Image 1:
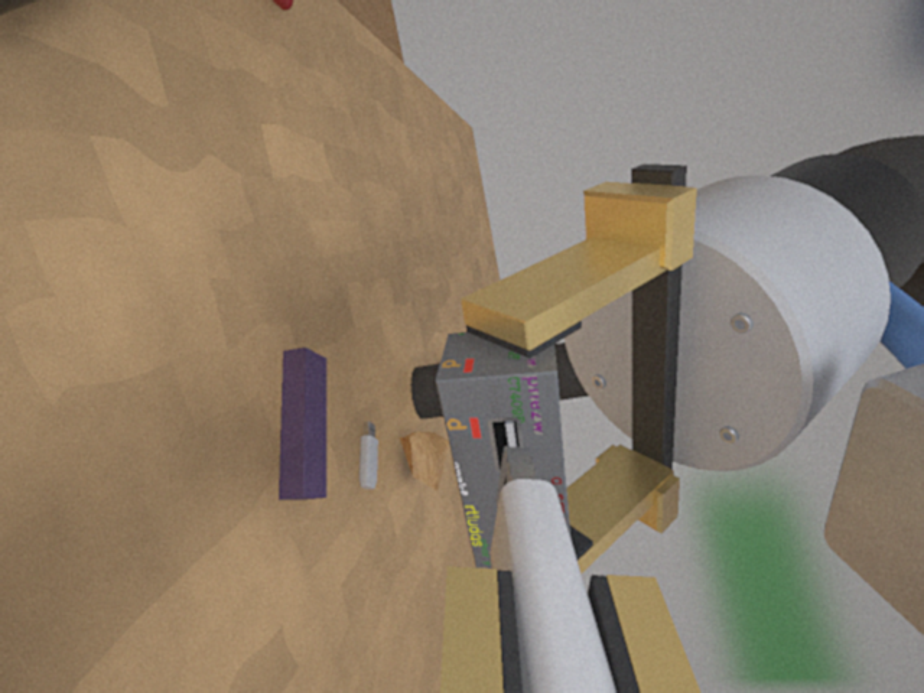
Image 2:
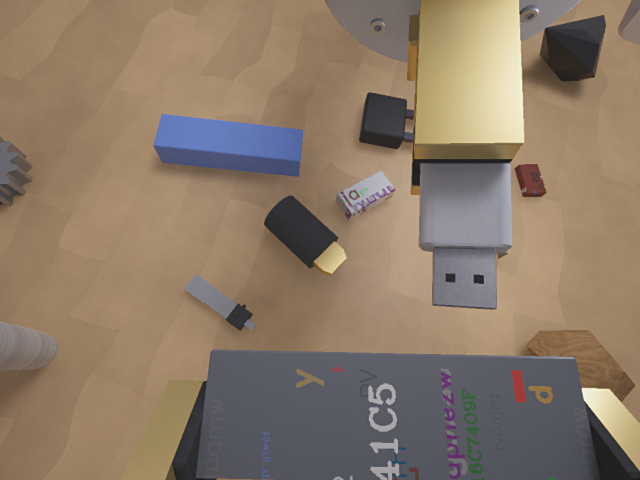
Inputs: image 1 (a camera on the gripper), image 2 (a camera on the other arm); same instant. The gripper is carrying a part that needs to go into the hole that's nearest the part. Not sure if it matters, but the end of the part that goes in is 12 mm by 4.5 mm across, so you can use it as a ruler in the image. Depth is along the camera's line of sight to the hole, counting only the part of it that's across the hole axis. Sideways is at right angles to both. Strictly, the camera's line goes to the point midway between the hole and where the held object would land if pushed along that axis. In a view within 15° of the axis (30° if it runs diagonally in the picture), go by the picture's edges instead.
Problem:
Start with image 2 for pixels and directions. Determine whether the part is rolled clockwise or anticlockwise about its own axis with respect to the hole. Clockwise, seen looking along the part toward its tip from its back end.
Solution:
clockwise
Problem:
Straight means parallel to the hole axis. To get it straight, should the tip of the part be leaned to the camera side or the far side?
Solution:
Lean it 7° to the camera side.
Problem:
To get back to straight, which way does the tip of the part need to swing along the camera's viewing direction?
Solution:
Toward the camera
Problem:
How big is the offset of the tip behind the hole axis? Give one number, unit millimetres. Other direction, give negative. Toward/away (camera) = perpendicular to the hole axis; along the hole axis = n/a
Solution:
-0.7
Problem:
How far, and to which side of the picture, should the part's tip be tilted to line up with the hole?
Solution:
6° to the right
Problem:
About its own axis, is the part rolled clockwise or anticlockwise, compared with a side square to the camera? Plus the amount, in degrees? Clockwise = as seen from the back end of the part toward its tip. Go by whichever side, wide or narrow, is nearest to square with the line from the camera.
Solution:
7 degrees anticlockwise
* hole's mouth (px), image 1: [507, 445]
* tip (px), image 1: [512, 473]
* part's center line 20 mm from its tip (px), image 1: [529, 563]
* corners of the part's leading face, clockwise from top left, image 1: [504, 445], [529, 446], [519, 500], [495, 499]
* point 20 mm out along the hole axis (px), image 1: [504, 526]
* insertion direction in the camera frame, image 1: [0.10, -0.49, 0.86]
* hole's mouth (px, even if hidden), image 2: [457, 357]
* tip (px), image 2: [462, 307]
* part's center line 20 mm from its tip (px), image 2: [463, 212]
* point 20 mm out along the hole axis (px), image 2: [448, 260]
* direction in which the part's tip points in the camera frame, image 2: [-0.07, 0.98, -0.19]
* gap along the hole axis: 9.6 mm
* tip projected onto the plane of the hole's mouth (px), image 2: [468, 357]
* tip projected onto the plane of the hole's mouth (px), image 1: [513, 439]
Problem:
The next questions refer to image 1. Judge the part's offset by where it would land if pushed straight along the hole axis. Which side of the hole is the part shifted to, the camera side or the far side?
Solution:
The camera side, 1.7 mm.
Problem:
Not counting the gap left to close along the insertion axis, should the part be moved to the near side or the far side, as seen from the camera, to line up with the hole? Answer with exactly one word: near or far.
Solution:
far
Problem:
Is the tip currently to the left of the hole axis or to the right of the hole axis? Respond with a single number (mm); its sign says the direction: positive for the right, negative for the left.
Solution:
1.1
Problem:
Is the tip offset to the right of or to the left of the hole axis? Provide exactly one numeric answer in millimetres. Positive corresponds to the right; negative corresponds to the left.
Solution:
1.1
